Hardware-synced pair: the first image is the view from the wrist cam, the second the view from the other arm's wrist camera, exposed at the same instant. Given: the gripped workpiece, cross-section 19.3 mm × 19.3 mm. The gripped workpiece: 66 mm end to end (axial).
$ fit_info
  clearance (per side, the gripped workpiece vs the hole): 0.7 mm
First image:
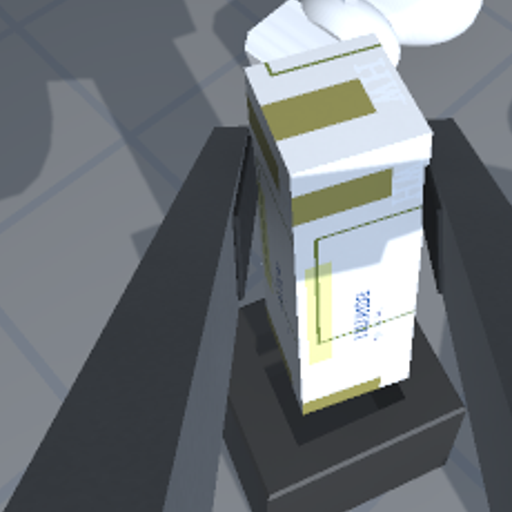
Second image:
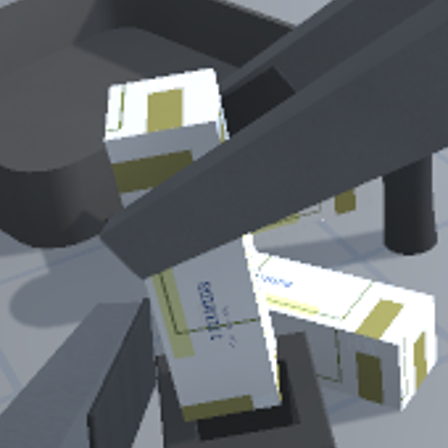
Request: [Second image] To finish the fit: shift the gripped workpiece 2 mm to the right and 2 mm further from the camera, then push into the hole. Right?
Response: Not yet. That move goes the wrong way. Tilt the gripped workpiece's back end 5° to the right, pivoting on its tip. Roll it 5° anticlockwise, as seen from its back end. Shift the gripped workpiece 2 mm to the right and 2 mm nearer to the camera. Then slide it straight in.
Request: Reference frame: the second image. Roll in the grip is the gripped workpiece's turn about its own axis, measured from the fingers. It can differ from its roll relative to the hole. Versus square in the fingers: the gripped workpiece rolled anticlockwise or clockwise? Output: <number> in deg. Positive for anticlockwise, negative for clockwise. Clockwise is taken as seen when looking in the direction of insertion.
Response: 19
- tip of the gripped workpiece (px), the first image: [335, 346]
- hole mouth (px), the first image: [327, 368]
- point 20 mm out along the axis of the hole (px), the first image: [333, 317]
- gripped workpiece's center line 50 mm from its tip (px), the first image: [335, 174]
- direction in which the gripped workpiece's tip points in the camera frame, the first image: [0.04, 0.73, 0.69]
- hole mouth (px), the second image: [243, 399]
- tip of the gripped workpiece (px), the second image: [231, 380]
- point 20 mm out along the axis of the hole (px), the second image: [232, 320]
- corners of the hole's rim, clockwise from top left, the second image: [188, 375], [285, 359], [300, 424], [197, 442]
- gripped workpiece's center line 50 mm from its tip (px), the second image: [180, 178]
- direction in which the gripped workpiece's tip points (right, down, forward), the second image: [0.16, 0.84, 0.52]
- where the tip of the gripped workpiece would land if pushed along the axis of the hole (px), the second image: [233, 392]
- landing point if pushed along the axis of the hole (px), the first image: [334, 354]
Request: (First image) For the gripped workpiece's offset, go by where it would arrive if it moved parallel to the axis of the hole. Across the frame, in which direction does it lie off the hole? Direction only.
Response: right
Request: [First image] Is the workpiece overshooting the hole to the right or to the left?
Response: right
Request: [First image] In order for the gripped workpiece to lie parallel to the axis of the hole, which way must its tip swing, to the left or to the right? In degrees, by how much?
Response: left, 4°
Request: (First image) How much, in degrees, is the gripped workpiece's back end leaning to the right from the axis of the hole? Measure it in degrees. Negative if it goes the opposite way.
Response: -4
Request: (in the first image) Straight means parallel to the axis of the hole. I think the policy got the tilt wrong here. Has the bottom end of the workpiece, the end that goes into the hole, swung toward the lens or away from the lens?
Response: toward
